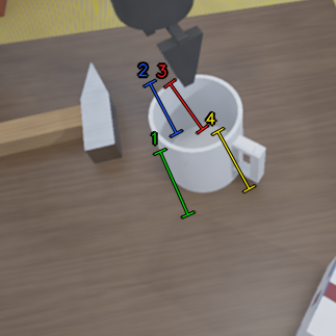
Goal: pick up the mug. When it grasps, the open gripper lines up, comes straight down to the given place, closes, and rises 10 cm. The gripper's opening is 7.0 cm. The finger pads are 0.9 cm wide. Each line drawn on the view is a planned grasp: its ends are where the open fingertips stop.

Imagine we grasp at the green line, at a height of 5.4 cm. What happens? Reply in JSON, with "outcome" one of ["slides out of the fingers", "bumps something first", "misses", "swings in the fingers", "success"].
{"outcome": "bumps something first"}
